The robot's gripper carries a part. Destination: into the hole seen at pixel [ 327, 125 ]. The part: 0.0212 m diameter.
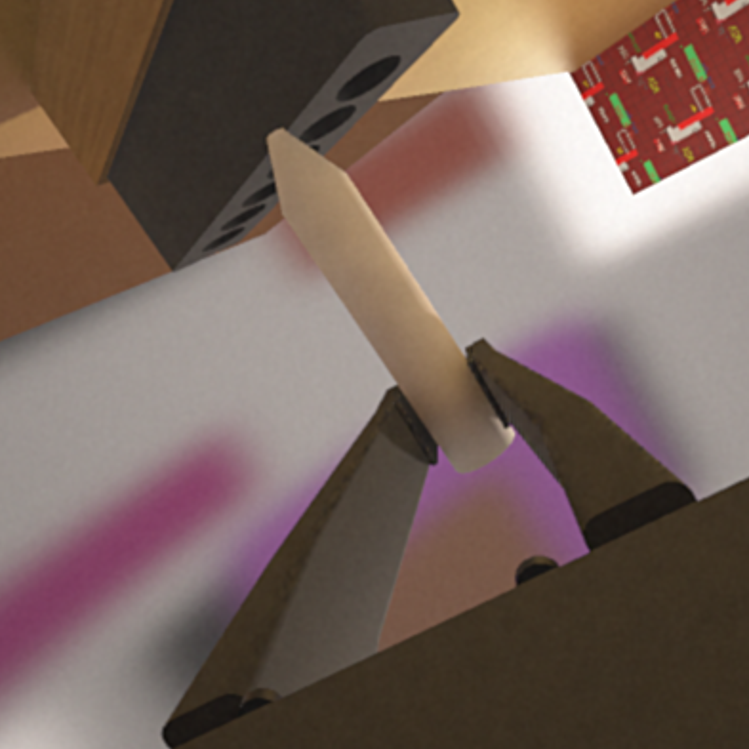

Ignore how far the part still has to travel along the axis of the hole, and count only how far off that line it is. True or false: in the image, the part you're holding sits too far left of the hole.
True
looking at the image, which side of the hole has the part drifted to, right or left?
left
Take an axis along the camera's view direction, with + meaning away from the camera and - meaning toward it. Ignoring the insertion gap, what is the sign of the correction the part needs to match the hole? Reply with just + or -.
+
